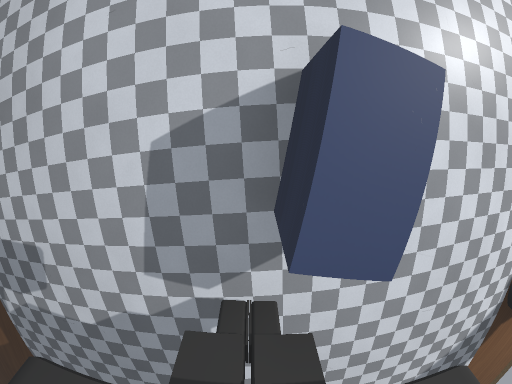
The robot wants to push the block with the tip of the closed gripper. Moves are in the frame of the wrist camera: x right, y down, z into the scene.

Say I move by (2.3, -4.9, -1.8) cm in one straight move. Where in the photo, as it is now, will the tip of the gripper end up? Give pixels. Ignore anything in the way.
(313, 201)

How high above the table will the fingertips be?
1.9 cm

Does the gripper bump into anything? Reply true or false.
true

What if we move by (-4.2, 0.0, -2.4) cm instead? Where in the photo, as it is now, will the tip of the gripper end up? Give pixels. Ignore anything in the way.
(139, 327)
